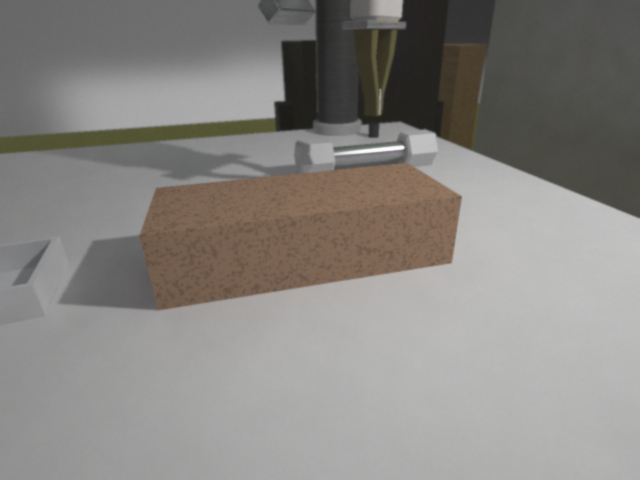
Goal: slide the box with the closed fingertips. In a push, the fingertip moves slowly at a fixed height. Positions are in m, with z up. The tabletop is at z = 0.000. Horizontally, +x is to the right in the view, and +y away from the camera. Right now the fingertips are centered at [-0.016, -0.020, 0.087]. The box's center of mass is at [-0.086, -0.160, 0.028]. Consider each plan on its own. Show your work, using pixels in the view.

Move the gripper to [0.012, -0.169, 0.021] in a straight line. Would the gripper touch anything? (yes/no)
Path of the gripper's tip: [373, 114] to [429, 234]
Height above the table: 0.087 m to 0.021 m
After 0.079 m, a finger hits the box at [398, 163].
Answer: yes

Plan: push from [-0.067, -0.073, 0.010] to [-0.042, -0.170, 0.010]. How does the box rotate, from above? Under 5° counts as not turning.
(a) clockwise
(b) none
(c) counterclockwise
Center of mass: [302, 225]
Path: [325, 204] to [358, 250]
Looking along the push, its line passes 0.040 m left of the center of mass.
Pushing on the left turns it clockwise.
Answer: a
